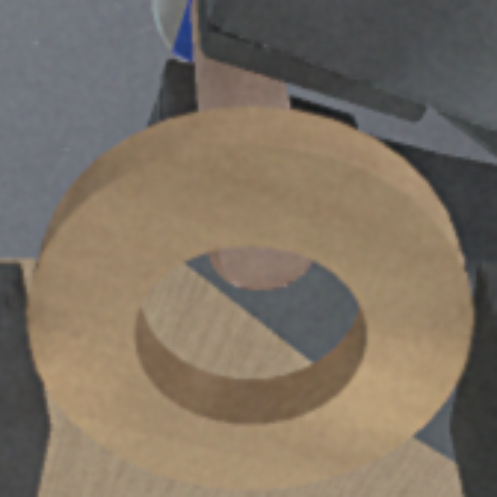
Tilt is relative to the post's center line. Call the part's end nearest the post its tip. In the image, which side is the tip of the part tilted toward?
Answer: Right
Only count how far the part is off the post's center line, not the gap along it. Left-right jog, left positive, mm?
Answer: -1.3 mm
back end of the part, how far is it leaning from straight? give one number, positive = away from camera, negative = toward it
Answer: -2°
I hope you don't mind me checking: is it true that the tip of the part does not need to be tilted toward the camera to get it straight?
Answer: No
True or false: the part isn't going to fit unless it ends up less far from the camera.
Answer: True
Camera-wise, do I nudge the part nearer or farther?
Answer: nearer
